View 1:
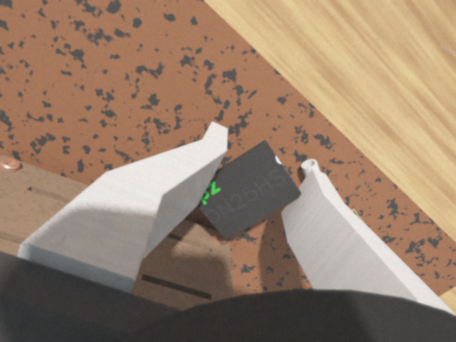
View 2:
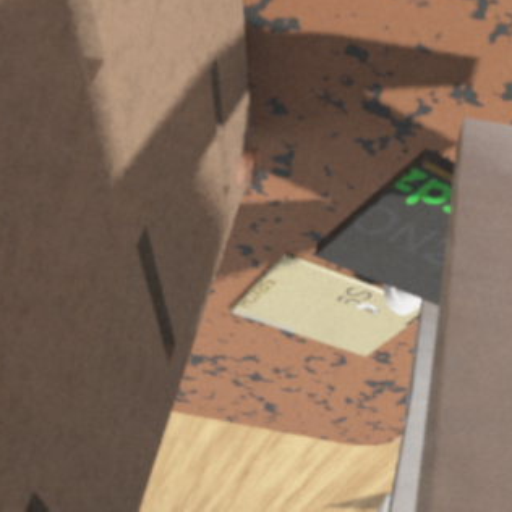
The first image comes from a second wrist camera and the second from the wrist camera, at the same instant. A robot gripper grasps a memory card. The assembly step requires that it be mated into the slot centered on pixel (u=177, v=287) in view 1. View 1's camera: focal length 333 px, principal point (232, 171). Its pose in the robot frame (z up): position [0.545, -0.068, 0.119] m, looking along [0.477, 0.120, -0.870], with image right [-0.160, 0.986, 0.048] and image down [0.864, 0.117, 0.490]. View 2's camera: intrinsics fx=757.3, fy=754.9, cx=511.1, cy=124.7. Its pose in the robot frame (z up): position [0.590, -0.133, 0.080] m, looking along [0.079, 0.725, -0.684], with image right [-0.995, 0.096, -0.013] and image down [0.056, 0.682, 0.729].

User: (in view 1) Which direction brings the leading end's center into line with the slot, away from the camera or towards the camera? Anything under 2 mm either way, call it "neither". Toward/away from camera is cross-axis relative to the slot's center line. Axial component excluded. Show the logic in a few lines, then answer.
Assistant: View 1: leading end at (206, 215), slot at (177, 287)
View 2: leading end at (366, 204), slot at (158, 301)
Let g be the gap along the axis, d the offset away from view 1's camera, and s the offset to the right in view 1
s ≈ -3.7 mm
In view 1 it looks 24.9 mm out along the axis: 0.7 g + 0.72 d + 0.02 s = 24.9
In view 2 it looks 20.6 mm out along the axis: 0.97 g + 0.18 d + 0.18 s = 20.6
Solving: g = 18.9 mm, d = 16.3 mm
Answer: towards
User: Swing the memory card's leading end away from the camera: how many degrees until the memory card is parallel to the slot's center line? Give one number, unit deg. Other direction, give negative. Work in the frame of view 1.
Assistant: 11
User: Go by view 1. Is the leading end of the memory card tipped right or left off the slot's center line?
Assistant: left
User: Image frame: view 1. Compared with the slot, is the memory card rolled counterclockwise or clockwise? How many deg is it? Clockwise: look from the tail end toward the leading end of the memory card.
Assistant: clockwise, 3°
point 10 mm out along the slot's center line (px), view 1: (189, 267)
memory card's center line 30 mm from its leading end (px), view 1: (279, 171)
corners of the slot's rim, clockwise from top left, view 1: (142, 273), (211, 294), (211, 300), (141, 279)
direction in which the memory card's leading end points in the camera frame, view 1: [-0.83, 0.52, 0.21]
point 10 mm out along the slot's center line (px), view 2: (257, 312)
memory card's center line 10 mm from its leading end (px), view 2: (431, 234)
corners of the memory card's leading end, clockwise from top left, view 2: (316, 242), (425, 146), (424, 160), (313, 256)
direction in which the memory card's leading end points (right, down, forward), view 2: [-0.75, -0.44, -0.50]
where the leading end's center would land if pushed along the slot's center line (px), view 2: (206, 183)
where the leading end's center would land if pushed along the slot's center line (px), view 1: (185, 253)
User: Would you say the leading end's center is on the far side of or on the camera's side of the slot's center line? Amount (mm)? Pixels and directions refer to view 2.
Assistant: far side, 10.0 mm
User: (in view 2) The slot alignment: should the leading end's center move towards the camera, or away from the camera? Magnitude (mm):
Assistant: towards, 10.0 mm
